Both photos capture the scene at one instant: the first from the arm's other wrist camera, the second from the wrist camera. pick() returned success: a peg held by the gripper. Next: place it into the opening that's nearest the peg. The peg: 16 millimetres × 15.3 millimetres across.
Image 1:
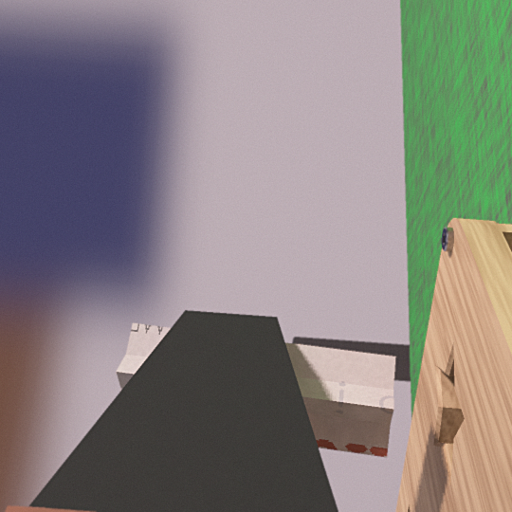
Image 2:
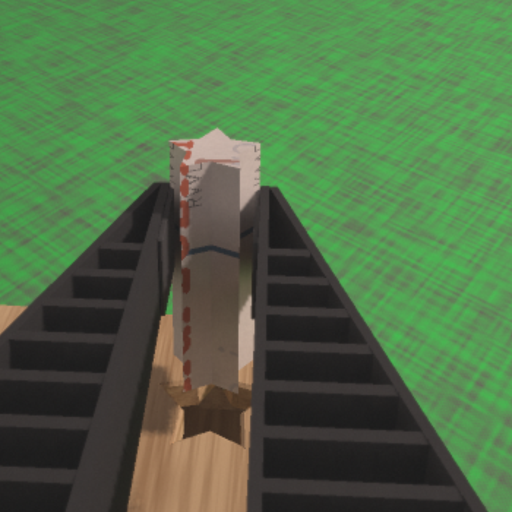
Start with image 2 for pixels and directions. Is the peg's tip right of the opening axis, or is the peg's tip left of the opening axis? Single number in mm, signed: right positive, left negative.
0.2
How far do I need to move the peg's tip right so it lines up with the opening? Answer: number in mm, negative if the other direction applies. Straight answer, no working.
-0.2
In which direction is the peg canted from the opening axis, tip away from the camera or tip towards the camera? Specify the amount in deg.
towards, 6°
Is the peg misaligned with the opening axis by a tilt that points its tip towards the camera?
yes
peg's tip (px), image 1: x=390, y=405
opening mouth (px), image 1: x=446, y=410
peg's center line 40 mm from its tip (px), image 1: x=158, y=374
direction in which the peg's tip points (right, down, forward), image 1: [0.99, 0.10, -0.10]
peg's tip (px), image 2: x=213, y=365
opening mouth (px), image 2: x=212, y=402
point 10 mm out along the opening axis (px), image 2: x=212, y=363
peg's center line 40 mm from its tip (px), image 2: x=213, y=176
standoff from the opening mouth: 9.5 mm
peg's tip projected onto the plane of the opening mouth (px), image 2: x=213, y=402
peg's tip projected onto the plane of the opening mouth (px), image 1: x=446, y=409
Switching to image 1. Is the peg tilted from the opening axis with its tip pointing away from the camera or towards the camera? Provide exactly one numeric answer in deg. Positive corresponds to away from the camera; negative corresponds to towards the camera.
-5
